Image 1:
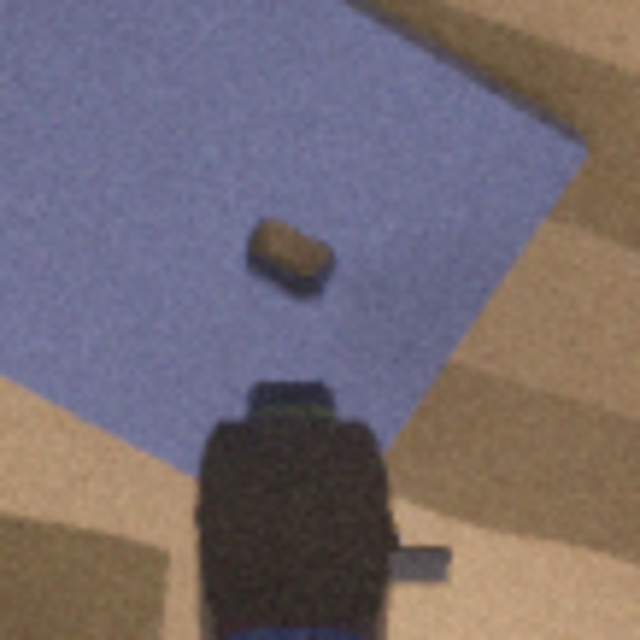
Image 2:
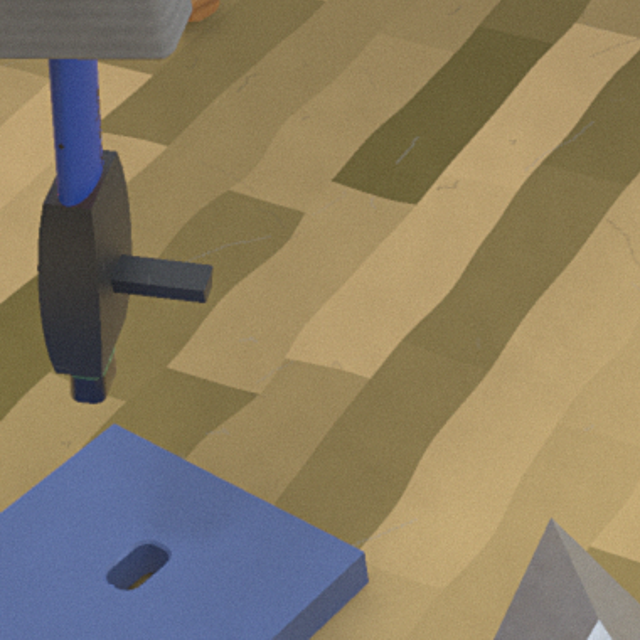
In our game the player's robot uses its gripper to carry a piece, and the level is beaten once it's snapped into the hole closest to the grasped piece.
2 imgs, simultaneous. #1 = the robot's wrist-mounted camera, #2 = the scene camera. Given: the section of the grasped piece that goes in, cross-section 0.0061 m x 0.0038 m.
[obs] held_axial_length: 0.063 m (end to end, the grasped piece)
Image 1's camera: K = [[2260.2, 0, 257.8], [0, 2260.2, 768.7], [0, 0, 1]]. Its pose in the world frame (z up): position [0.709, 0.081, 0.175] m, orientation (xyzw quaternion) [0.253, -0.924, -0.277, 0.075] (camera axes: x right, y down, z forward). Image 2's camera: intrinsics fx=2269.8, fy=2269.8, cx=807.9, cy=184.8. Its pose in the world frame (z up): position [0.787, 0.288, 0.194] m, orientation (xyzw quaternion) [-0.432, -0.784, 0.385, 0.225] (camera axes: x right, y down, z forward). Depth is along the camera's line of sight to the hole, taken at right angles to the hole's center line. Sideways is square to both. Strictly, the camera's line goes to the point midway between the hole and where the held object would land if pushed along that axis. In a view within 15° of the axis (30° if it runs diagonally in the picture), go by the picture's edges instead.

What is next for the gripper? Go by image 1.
Tilt the piece's rear end 7° nearer to the camera, pivoting on its tip. Twist it 31° clockwise, as seen from its rear end. Then guide it straight in.
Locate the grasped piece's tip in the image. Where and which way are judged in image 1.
(290, 404)
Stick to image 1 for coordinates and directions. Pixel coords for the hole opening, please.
(289, 260)
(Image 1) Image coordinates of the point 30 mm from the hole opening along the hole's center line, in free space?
(294, 423)
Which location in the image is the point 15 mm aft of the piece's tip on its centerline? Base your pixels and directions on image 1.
(292, 530)
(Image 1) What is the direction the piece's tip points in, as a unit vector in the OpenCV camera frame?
[0.00, -0.65, 0.76]
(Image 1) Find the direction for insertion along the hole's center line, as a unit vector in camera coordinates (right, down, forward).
[0.00, -0.55, 0.84]
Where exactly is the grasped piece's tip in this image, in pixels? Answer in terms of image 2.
(93, 384)
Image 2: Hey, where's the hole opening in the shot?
(137, 564)
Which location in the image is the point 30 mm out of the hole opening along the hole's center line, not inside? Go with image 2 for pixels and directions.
(91, 363)
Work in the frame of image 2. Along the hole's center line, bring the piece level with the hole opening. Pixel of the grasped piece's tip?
(135, 566)
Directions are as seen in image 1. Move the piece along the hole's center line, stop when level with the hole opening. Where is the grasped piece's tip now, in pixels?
(286, 259)
